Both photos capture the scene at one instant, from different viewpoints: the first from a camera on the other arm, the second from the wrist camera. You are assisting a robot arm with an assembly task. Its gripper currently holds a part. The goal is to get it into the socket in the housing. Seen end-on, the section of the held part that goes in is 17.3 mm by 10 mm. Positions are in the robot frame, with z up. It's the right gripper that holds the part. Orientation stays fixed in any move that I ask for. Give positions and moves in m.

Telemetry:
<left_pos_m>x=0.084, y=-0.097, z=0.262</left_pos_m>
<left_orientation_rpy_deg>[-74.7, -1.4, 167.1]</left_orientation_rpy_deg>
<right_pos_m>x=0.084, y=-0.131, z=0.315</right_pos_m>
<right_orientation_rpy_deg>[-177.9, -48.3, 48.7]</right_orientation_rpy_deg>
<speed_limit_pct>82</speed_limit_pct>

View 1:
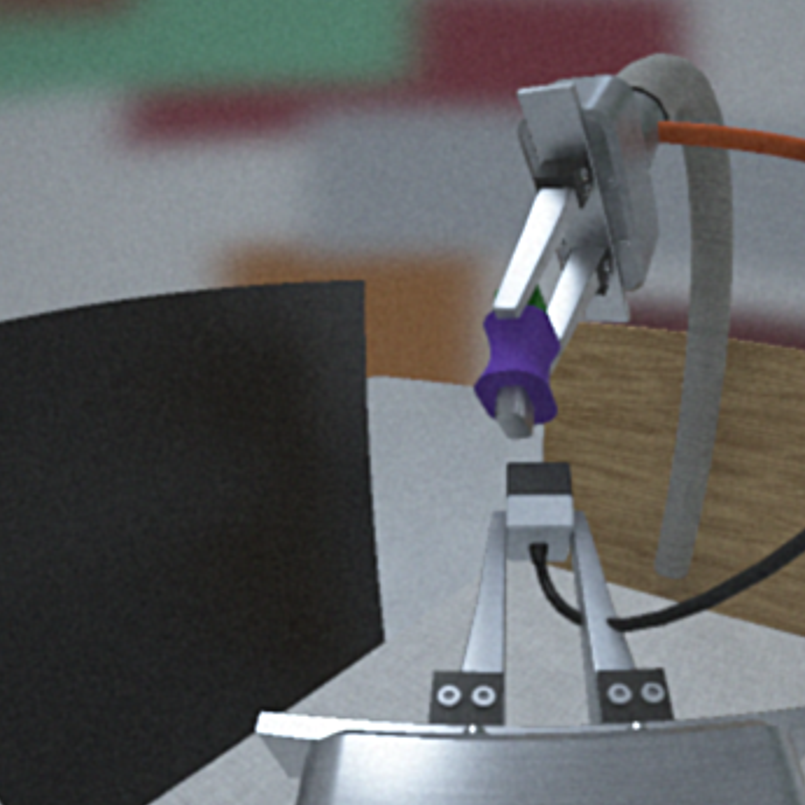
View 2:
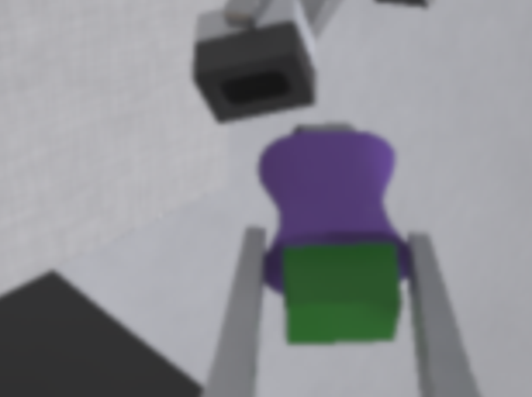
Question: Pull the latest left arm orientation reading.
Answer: [-74.7, -1.4, 167.1]
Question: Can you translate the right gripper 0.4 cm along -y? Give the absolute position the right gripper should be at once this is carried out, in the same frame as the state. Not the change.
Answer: x=0.084, y=-0.135, z=0.315
